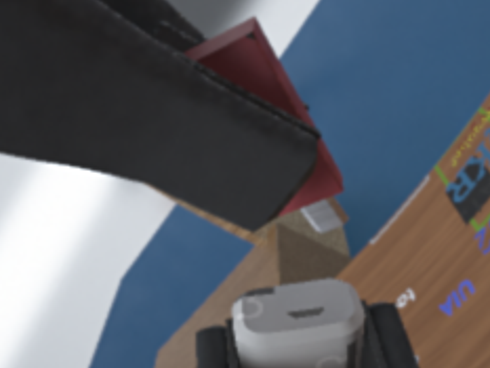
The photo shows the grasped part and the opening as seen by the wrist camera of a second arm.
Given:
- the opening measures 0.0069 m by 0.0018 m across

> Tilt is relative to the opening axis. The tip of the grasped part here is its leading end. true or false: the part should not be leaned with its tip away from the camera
true
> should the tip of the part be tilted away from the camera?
no
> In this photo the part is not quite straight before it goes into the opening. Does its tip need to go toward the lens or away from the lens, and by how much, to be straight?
Toward the lens, 8°
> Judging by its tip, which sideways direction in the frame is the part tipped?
Right
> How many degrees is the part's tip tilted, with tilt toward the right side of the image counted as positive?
26°
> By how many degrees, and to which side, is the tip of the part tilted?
26° to the right
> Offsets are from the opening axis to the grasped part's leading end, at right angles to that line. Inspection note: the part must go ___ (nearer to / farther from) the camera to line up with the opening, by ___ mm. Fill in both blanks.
Nearer to, 6.0 mm
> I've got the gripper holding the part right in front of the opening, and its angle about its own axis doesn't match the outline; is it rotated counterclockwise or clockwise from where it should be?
It's rotated 12° clockwise from where it should be.
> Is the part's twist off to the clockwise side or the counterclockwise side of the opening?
clockwise
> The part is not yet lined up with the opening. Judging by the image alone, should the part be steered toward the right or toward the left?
Toward the left
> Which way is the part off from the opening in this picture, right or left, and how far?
Right, 4.7 mm
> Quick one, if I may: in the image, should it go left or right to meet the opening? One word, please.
left
